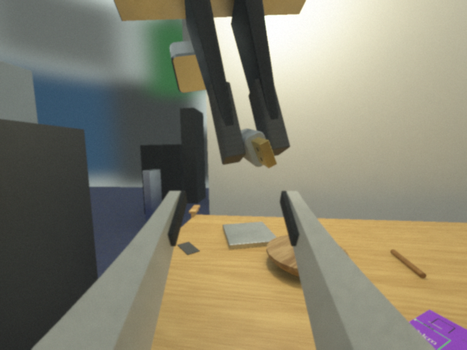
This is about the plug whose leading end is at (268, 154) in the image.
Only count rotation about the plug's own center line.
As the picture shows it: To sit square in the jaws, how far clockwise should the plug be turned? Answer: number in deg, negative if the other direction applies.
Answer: 17
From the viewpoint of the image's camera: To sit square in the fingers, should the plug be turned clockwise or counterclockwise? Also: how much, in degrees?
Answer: clockwise, 17 degrees
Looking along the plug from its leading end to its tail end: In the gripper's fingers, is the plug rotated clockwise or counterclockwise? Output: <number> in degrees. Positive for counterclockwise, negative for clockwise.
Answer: 17
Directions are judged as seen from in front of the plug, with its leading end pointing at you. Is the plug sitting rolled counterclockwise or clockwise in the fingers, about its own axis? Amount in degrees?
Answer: counterclockwise, 17 degrees
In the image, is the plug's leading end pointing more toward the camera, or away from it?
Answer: toward
